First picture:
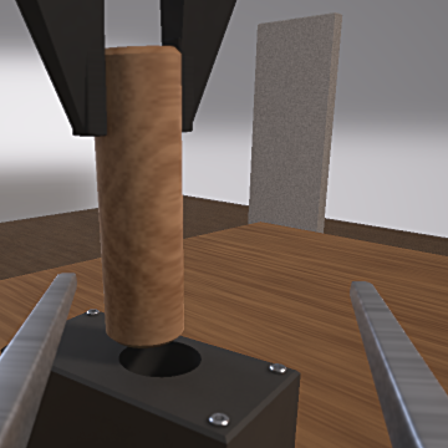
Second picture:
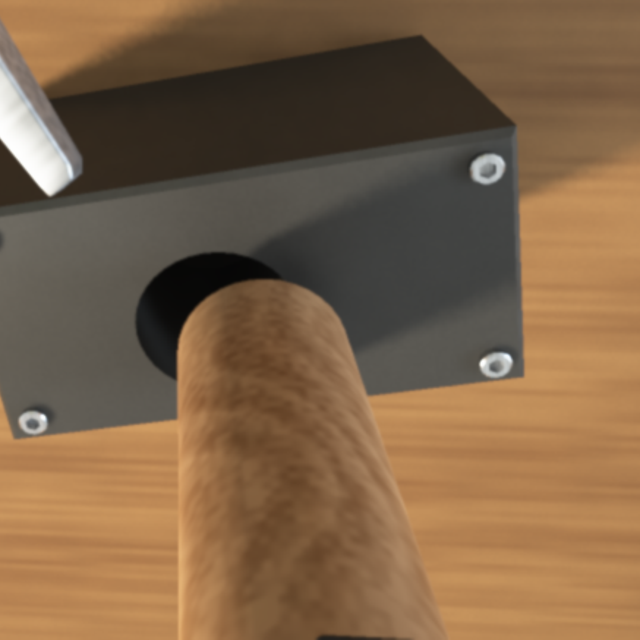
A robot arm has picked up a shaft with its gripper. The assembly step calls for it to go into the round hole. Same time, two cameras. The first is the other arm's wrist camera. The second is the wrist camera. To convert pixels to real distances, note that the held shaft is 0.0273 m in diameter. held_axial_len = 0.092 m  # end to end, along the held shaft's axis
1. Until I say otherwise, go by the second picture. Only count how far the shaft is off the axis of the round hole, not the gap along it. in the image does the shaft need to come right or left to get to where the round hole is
left
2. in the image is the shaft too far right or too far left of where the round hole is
too far right
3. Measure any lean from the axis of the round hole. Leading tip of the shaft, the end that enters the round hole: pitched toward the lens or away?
Away
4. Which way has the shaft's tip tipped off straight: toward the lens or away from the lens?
Away from the lens, by 3°.
